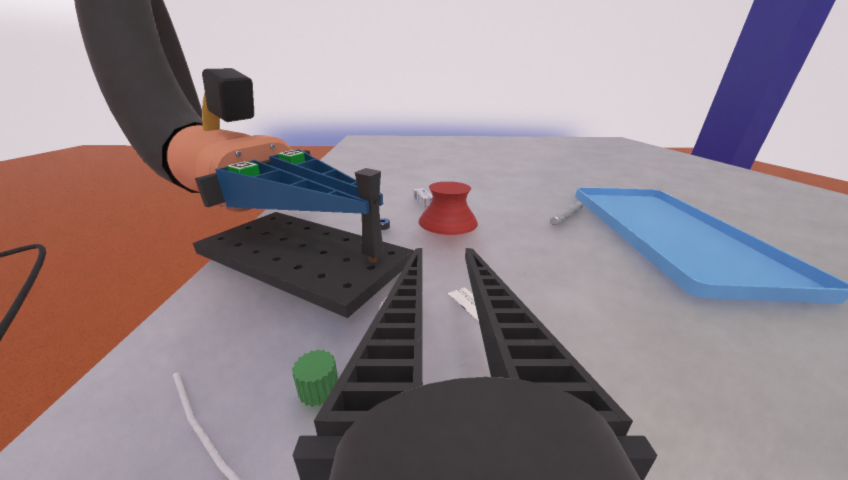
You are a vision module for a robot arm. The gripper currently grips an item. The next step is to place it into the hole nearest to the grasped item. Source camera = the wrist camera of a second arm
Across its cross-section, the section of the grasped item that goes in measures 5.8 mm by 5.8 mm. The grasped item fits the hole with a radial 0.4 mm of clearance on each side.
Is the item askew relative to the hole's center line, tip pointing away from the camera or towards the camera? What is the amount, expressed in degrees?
Away, 2°

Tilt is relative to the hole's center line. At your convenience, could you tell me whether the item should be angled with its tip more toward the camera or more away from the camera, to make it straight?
Toward

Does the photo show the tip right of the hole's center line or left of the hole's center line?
Right

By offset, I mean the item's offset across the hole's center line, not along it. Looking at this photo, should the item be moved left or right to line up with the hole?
It should be moved left.

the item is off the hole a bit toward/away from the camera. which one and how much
away, 2.9 mm

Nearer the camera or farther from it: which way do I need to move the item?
Nearer the camera.

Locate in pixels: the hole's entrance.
(371, 267)

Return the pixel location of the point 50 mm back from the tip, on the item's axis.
(370, 205)

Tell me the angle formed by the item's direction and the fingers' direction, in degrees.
90°

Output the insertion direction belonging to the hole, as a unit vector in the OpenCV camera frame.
[-0.01, 0.88, 0.47]

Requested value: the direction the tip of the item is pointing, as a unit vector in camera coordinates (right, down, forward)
[-0.03, 0.86, 0.50]

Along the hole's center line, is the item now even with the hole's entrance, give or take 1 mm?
No

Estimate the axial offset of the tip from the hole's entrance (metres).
0.0046 m

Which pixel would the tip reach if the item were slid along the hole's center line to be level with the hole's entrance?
(373, 265)

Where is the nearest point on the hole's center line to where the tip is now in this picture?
(370, 262)
